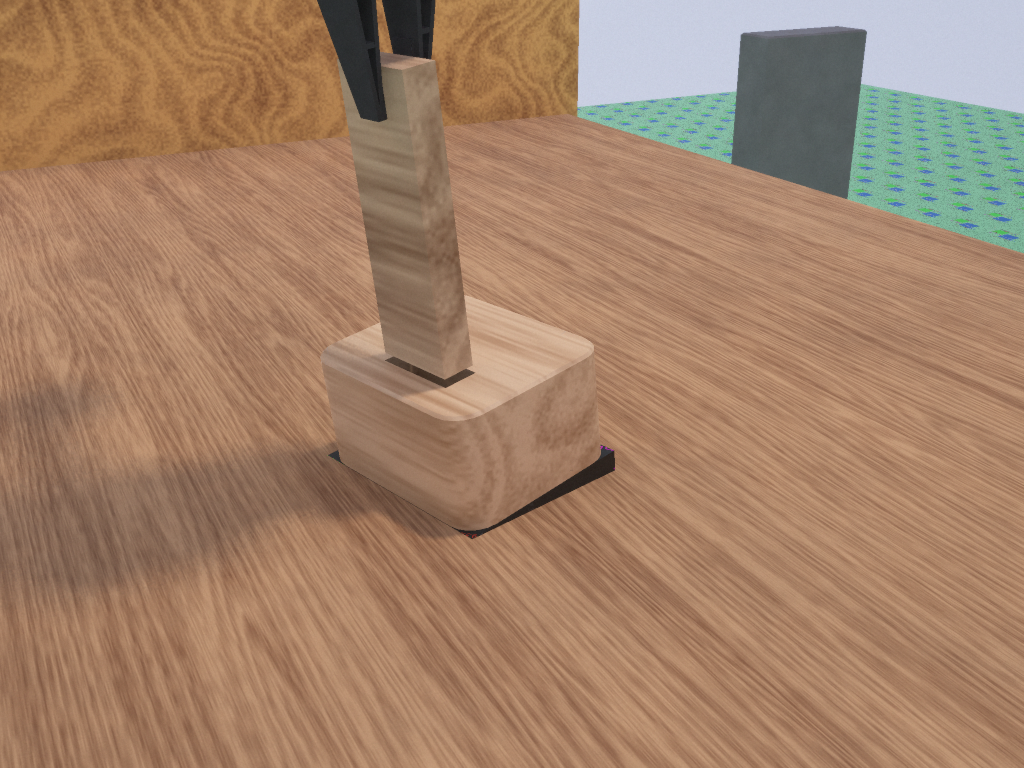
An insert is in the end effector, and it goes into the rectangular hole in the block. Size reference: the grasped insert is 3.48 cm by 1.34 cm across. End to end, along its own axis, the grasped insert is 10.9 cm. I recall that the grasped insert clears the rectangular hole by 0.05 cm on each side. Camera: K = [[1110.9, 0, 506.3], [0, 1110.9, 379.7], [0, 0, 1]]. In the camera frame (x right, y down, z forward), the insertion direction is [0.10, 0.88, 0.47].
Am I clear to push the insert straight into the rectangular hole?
Yes. It's lined up and straight, so push it straight in.
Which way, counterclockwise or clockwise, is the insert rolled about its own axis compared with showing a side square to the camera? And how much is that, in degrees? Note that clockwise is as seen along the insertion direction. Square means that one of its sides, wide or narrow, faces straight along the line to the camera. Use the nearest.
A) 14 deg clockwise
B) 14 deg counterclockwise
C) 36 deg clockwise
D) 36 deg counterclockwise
D
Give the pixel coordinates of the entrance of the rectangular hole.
[429, 366]
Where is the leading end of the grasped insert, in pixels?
[428, 358]
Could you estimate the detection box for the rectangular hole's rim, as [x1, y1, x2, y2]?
[384, 346, 475, 388]
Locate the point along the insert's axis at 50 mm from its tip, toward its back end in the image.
[409, 231]
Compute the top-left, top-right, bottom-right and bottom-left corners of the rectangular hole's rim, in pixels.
[384, 360], [414, 346], [475, 372], [445, 388]
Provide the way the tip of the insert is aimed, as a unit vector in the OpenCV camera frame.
[0.09, 0.87, 0.48]
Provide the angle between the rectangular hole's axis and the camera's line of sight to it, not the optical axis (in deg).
63 deg
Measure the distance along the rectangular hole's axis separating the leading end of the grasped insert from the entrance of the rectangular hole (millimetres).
3.2 mm
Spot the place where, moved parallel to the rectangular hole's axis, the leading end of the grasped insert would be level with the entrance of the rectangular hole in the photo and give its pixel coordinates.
[429, 366]
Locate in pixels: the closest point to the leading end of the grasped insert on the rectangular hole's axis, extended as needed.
[428, 358]
